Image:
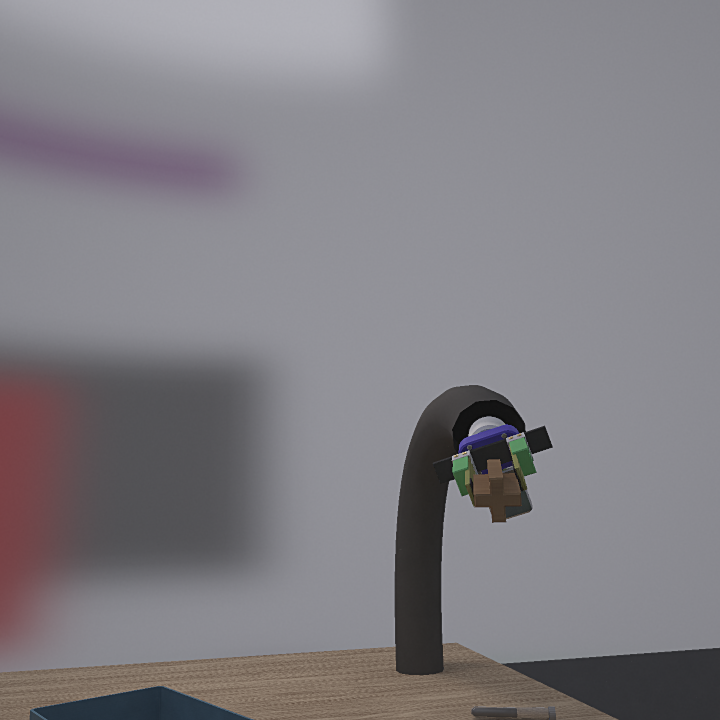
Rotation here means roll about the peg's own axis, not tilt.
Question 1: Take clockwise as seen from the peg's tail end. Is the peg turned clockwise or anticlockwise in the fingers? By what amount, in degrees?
Anticlockwise, 16.0 degrees
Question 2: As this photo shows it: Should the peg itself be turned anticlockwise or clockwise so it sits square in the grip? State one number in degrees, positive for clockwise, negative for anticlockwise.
-16.0
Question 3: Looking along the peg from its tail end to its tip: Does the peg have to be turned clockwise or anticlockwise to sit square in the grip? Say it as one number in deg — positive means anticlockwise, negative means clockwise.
-16.0
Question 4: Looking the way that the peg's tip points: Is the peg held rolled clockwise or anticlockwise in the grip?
Anticlockwise
